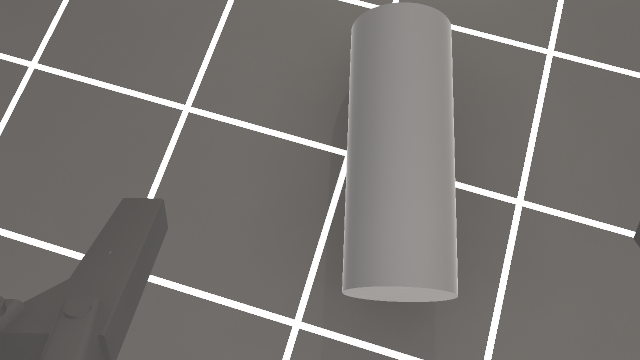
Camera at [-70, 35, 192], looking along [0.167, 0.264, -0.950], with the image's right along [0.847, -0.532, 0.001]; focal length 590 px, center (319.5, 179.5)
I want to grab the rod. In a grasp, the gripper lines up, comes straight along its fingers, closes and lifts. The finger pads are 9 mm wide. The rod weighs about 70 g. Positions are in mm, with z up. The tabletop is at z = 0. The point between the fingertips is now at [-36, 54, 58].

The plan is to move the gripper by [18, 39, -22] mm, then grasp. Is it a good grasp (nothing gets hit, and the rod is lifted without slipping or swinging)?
No

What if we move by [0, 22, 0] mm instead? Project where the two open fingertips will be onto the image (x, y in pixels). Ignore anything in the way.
[124, 140] and [577, 149]

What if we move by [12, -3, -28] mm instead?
[234, 228] and [627, 236]
